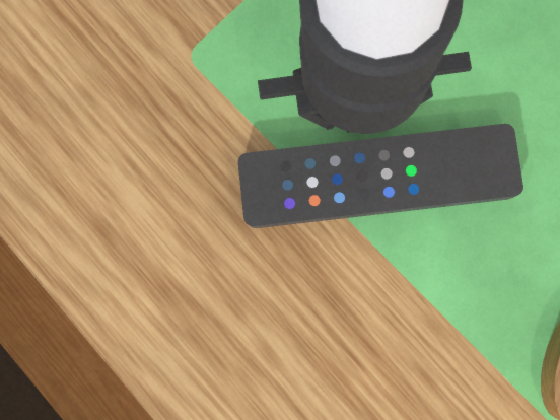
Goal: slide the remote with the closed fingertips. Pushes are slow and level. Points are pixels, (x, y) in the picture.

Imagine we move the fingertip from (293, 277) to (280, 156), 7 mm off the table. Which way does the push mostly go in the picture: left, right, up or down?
up

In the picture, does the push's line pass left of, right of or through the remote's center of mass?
Left of it

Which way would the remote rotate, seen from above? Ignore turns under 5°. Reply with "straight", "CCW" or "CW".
CW
